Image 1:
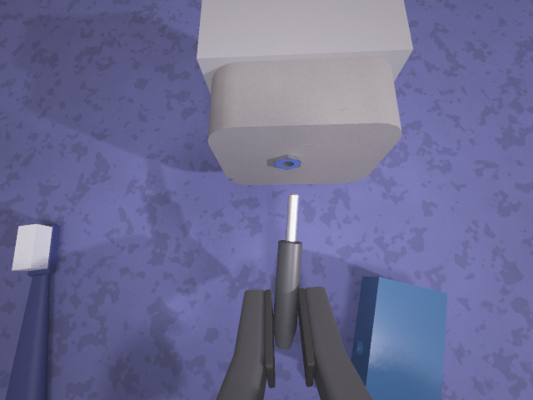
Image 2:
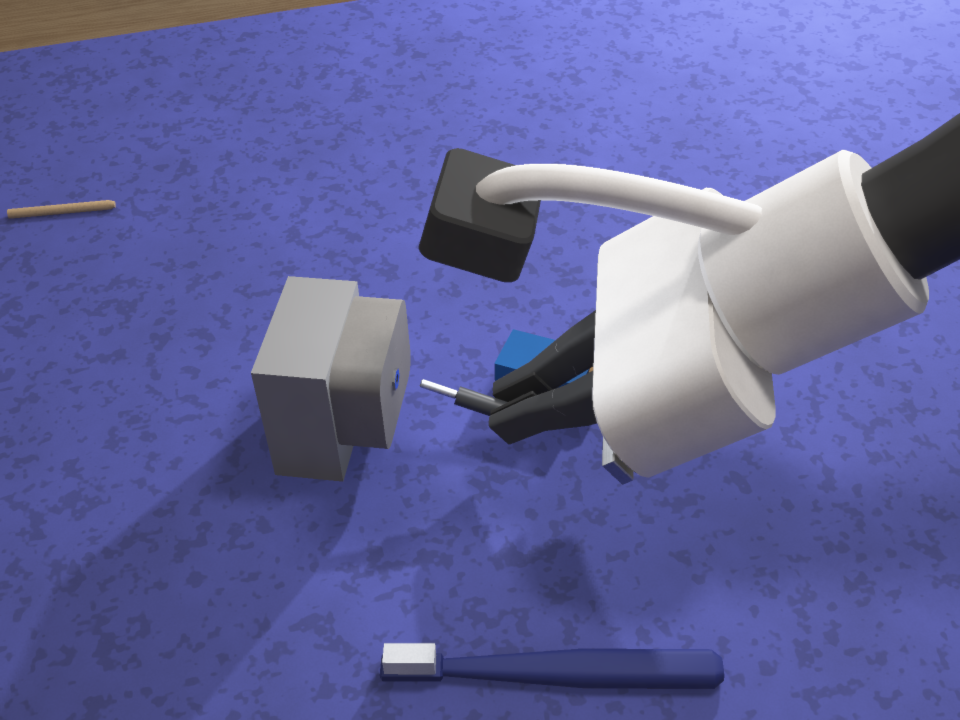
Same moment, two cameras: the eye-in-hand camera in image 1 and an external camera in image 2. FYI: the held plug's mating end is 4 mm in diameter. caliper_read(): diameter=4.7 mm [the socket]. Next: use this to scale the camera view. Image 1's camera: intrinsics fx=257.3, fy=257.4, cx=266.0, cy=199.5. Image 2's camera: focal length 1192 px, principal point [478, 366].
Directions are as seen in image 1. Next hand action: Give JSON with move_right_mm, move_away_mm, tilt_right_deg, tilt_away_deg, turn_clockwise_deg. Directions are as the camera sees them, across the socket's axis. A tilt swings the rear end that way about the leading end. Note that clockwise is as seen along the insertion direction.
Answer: {"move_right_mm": -1.9, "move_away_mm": -3.6, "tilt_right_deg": 5, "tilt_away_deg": -15, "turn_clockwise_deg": 0}
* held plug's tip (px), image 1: [293, 193]
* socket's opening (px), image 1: [287, 164]
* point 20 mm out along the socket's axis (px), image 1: [288, 216]
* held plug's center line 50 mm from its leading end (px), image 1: [284, 328]
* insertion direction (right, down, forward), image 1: [0.00, -0.96, 0.28]
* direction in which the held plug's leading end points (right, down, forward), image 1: [0.07, -1.00, 0.01]
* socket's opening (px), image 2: [397, 379]
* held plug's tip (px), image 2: [420, 382]
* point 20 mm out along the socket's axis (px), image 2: [439, 382]
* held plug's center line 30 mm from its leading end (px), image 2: [481, 403]
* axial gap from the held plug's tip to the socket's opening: 10.4 mm
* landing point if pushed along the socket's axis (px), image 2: [398, 381]
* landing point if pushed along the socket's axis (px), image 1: [292, 167]

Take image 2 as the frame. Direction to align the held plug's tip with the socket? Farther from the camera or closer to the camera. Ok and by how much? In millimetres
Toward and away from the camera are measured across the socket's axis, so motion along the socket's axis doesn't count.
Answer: closer, 4.0 mm

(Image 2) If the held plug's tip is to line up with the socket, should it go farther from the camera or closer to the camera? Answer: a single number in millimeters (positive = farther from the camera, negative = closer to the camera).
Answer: -4.0
